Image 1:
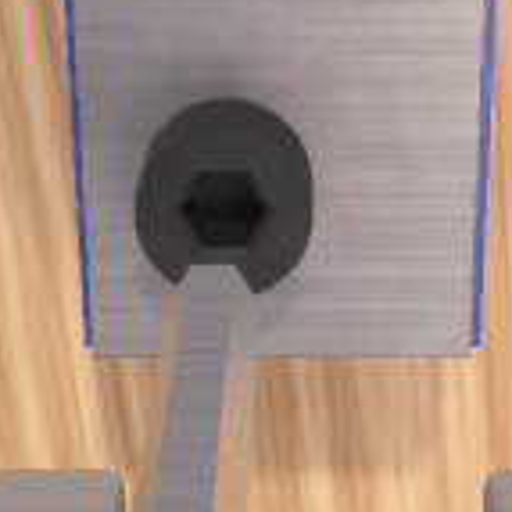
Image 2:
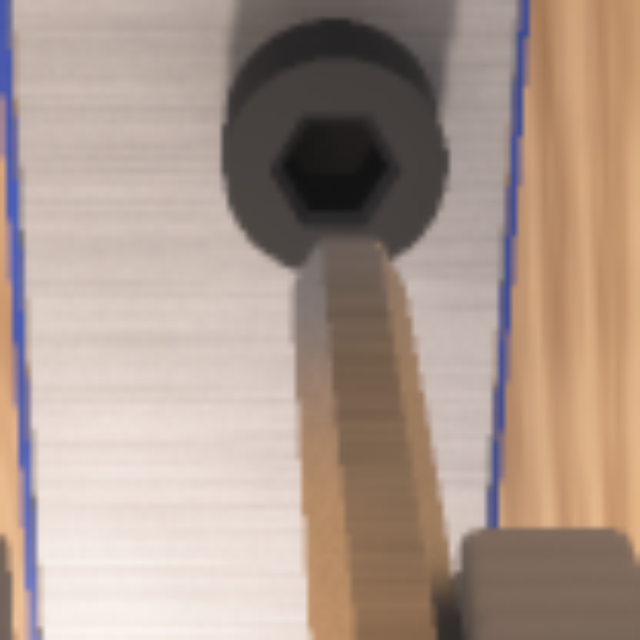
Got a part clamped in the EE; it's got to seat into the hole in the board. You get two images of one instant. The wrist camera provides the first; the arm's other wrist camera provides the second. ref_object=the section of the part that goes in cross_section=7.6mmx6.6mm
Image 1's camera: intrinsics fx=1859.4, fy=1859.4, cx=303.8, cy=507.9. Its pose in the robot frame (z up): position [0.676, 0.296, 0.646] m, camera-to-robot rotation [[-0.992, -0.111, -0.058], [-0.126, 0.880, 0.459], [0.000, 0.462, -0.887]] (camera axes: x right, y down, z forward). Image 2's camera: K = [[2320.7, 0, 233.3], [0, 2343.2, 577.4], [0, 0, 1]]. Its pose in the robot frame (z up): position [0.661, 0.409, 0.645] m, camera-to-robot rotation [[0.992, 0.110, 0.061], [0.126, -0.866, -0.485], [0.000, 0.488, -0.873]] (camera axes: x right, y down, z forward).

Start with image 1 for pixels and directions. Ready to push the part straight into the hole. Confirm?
Yes. It's lined up and straight, so push it straight in.

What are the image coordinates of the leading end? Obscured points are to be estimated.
(213, 301)

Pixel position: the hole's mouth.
(223, 215)

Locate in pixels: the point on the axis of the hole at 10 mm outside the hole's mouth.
(219, 251)

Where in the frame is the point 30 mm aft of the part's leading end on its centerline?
(194, 459)

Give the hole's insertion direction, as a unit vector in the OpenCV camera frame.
[0.00, -0.46, 0.89]

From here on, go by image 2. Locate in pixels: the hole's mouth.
(335, 170)

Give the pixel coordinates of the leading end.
(348, 283)

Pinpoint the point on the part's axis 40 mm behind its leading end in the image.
(381, 584)

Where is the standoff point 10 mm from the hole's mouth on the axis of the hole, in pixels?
(340, 218)

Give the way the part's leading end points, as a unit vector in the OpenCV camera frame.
[0.00, -0.49, 0.87]

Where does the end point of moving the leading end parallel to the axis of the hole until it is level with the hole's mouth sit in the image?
(335, 170)

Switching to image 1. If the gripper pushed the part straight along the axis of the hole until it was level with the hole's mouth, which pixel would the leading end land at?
(223, 215)
